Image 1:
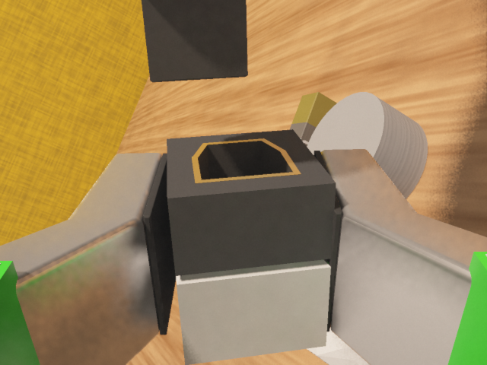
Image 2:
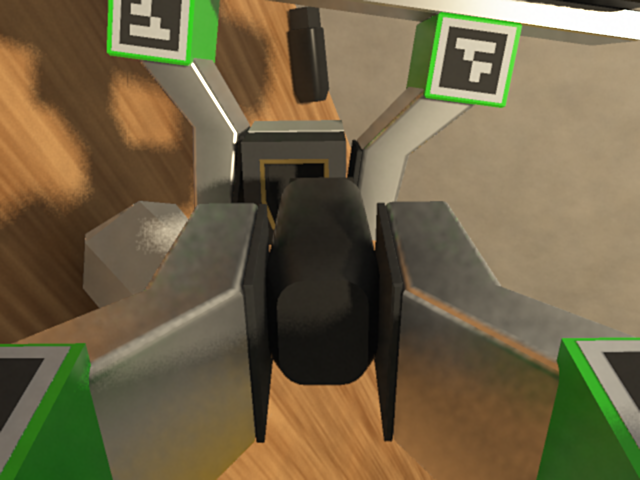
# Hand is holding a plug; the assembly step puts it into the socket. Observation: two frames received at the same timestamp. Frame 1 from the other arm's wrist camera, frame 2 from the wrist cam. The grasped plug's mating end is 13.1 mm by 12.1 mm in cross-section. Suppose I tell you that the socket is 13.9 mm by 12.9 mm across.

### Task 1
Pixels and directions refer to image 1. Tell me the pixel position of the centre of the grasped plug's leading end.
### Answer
(196, 69)
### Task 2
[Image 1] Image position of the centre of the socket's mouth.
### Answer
(240, 158)
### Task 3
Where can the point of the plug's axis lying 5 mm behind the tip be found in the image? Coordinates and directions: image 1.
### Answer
(194, 31)
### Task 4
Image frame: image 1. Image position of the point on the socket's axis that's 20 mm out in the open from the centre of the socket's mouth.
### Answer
(236, 19)
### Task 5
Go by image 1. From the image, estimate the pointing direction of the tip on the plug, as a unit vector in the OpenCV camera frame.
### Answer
[0.03, 0.91, 0.42]
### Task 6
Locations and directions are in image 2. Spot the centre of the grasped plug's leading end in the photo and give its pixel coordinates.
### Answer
(321, 210)
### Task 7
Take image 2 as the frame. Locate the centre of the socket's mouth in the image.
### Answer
(295, 194)
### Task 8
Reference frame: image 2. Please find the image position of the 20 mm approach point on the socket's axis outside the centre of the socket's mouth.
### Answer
(291, 223)
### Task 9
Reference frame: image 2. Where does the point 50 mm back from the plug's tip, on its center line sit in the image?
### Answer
(323, 334)
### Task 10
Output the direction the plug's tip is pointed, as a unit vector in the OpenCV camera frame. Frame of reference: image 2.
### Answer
[0.00, -0.34, 0.94]
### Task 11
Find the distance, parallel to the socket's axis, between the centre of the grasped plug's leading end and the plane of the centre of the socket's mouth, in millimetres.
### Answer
13.7 mm
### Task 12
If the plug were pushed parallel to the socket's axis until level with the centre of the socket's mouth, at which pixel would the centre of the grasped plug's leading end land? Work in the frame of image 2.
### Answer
(321, 191)
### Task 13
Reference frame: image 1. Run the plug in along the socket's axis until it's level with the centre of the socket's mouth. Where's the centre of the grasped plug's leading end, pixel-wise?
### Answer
(203, 162)
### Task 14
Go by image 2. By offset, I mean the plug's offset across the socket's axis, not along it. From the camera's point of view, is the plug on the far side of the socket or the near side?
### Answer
The near side
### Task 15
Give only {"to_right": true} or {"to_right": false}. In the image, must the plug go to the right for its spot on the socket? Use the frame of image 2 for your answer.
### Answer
{"to_right": false}
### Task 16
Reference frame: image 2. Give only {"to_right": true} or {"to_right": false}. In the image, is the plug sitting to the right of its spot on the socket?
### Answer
{"to_right": true}
